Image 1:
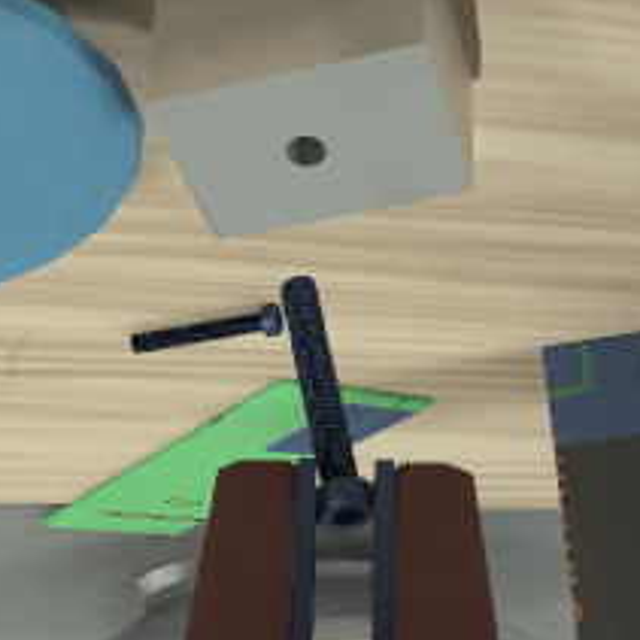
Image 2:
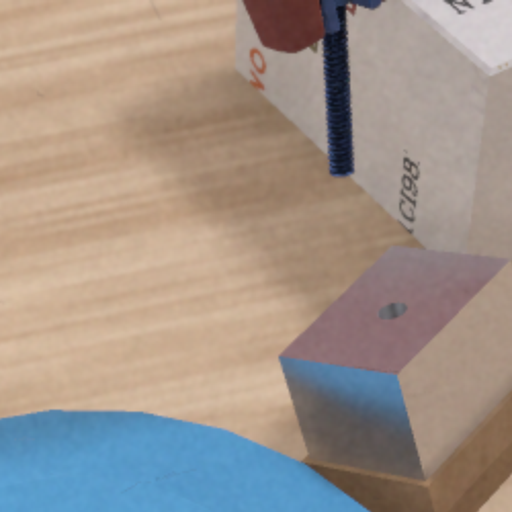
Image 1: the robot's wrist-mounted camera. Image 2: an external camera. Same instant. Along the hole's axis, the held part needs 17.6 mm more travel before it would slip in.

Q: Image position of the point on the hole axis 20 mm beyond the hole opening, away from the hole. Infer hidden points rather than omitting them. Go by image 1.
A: (299,331)
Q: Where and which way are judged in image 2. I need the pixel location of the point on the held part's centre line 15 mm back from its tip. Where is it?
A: (335,41)
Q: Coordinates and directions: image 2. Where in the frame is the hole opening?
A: (392,311)
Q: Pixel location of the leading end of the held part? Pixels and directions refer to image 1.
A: (297,286)
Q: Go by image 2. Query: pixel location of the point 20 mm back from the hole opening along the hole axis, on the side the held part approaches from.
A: (351,158)
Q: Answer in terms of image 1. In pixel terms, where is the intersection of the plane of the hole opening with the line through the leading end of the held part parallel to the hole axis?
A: (304,128)
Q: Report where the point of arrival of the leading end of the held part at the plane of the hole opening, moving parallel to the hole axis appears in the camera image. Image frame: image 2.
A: (377,305)
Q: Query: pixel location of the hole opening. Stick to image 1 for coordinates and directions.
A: (306,151)
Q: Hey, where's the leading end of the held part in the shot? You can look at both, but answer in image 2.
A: (341,172)
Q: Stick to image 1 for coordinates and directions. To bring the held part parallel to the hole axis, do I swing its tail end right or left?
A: left
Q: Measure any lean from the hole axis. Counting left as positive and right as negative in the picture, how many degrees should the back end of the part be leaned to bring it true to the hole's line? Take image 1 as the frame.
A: 11.6°
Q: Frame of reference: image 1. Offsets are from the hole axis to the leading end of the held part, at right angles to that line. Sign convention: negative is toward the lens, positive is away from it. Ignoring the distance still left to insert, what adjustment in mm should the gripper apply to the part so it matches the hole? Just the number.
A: 2.7
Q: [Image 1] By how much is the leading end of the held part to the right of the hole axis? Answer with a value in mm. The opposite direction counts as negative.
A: -0.3
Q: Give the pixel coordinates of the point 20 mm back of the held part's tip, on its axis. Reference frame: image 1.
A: (343,498)
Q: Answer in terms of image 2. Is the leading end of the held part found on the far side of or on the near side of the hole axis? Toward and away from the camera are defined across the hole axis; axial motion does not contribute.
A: far side
